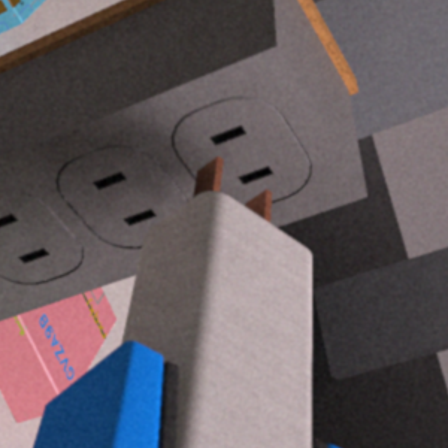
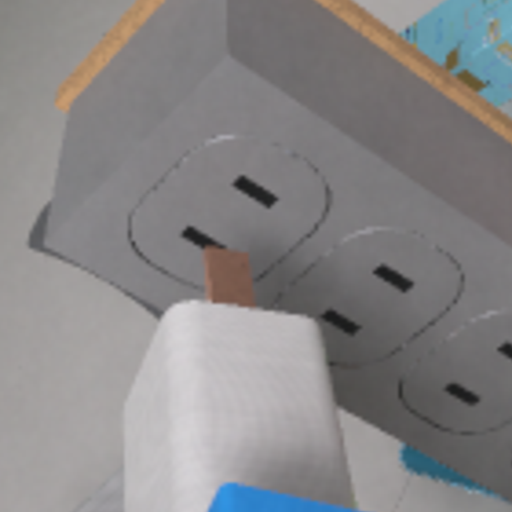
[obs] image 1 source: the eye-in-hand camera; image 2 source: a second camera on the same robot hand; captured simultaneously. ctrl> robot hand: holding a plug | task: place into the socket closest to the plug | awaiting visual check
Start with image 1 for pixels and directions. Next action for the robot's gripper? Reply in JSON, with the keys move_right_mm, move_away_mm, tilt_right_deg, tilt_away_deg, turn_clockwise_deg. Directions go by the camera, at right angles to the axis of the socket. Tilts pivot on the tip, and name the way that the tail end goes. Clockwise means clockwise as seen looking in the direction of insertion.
{"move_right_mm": 1.5, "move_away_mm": 3.6, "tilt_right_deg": 4, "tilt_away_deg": -3, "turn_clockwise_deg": 21}
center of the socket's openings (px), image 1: [242, 155]
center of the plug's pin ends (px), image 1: [234, 180]
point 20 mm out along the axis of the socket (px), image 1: [242, 229]
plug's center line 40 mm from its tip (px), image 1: [213, 375]
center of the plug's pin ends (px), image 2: [211, 280]
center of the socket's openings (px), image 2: [228, 216]
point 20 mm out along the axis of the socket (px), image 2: [230, 315]
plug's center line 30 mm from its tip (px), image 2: [230, 465]
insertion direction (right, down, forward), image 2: [-0.04, -0.53, 0.85]
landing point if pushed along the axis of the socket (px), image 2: [211, 230]
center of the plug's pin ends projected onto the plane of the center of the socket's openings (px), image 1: [235, 143]
